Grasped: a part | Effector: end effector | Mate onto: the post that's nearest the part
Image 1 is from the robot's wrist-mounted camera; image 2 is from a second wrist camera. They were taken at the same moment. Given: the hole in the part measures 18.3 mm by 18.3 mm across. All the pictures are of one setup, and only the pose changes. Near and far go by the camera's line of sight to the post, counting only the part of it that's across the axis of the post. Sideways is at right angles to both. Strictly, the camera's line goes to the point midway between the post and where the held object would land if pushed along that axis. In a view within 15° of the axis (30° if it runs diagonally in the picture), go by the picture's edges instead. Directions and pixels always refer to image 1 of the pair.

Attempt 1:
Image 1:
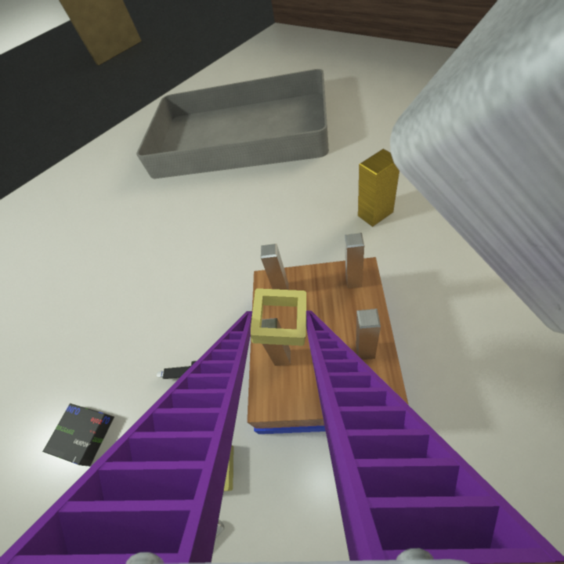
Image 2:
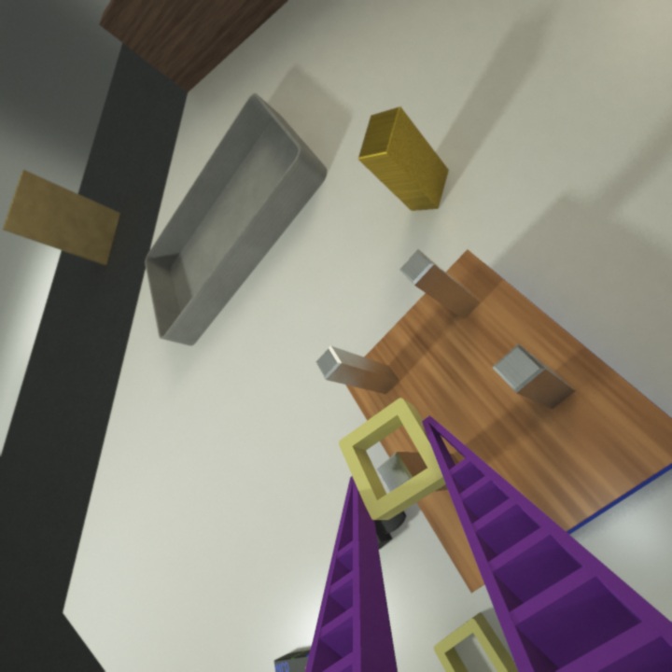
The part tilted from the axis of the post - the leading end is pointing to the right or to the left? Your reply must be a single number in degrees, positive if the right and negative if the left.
-10.0
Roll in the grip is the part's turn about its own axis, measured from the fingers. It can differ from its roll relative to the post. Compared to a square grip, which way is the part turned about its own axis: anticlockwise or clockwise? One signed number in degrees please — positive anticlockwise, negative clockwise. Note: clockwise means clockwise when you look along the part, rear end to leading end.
-3.7
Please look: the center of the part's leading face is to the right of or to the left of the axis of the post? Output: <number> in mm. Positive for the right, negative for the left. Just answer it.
7.0
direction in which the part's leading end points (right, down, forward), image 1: [0.00, 0.57, 0.82]

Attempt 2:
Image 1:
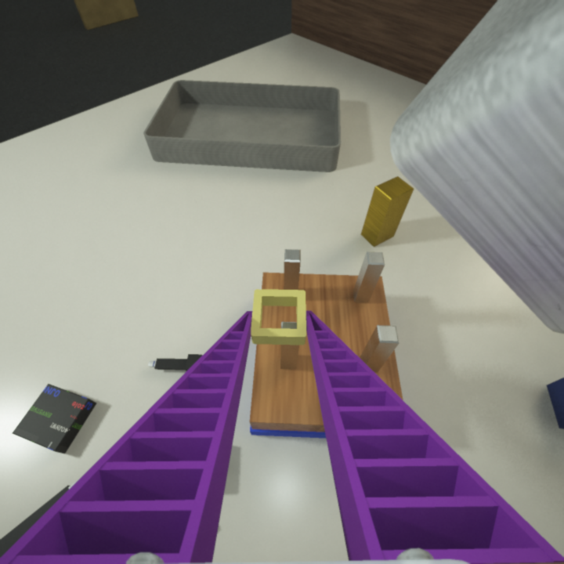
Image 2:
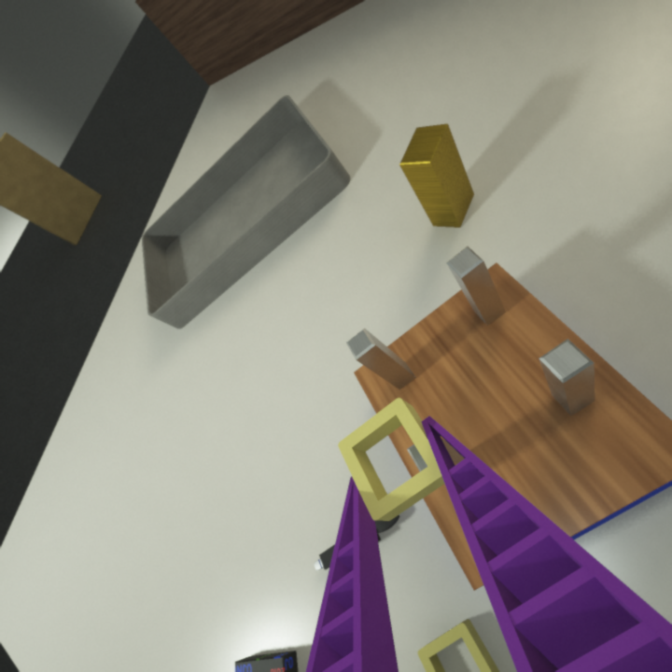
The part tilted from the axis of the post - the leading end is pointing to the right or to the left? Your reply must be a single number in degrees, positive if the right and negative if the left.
0.0
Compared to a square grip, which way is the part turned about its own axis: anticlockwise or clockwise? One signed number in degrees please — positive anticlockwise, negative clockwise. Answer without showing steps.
-1.8
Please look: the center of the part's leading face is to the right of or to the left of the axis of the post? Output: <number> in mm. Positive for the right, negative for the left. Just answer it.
-6.2
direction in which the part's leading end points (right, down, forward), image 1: [0.00, 0.57, 0.82]

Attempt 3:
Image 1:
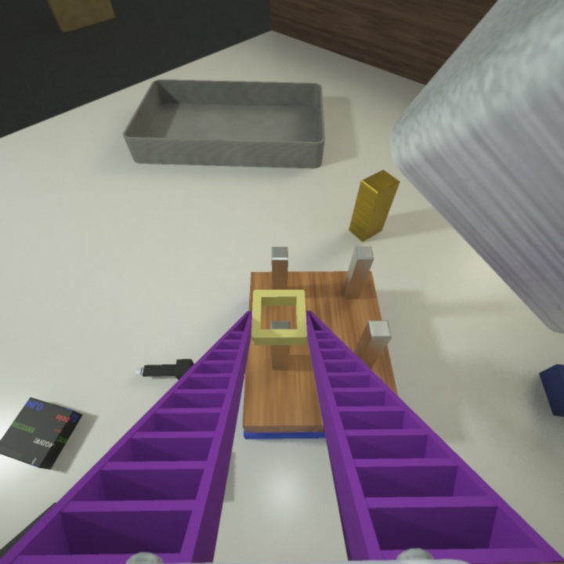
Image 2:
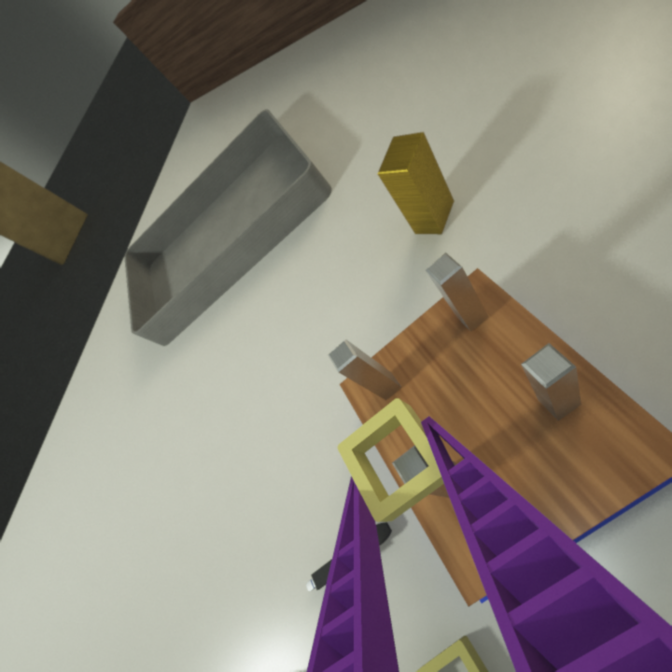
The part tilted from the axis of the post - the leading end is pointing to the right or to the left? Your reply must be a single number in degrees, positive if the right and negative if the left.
-0.3
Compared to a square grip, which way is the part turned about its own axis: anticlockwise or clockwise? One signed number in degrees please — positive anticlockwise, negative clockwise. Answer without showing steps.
0.0
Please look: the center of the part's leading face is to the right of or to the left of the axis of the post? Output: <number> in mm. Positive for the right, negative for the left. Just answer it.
-0.8
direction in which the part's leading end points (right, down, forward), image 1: [-0.01, 0.54, 0.84]

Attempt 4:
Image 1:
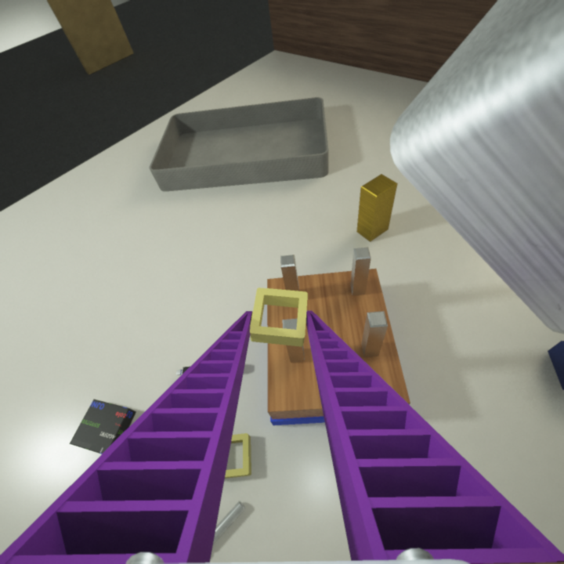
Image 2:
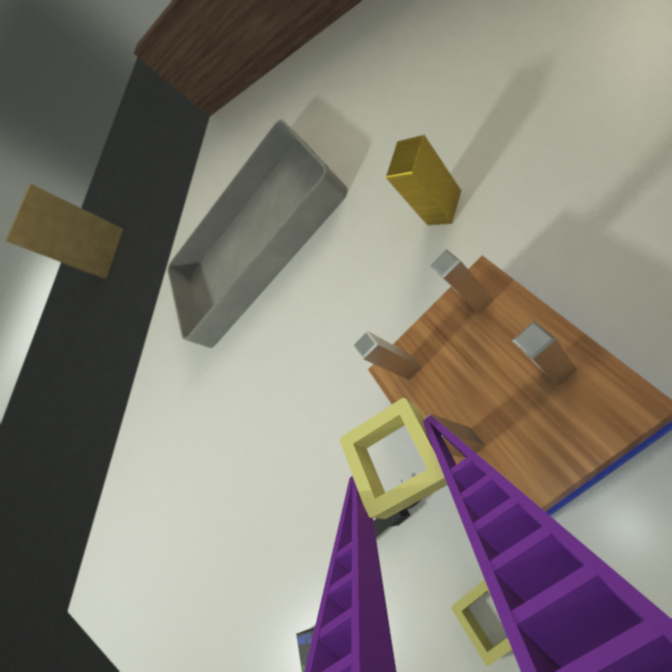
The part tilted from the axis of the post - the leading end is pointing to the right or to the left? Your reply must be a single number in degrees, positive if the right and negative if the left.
-7.7
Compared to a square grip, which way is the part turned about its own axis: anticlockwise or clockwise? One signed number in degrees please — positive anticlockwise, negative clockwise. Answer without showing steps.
-6.5
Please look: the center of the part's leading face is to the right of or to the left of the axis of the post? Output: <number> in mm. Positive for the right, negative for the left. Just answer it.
-5.6
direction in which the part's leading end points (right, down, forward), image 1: [-0.01, 0.58, 0.81]

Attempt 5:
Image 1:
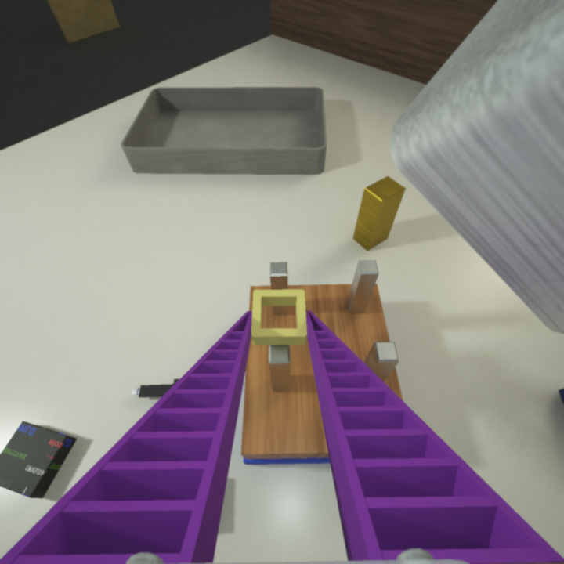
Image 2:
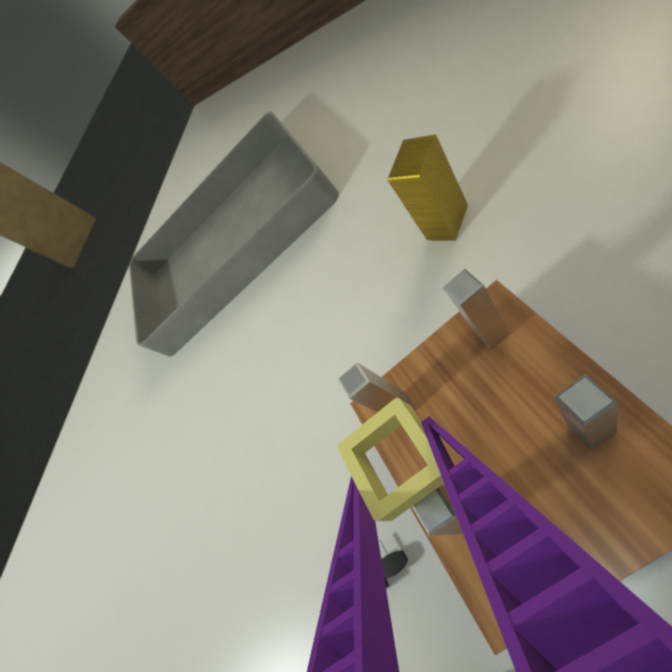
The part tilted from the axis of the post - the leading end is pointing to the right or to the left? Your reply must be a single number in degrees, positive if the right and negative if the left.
-1.4
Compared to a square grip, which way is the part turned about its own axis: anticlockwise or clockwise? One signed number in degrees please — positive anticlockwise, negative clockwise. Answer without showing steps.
0.0
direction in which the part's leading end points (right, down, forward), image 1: [0.00, 0.57, 0.82]
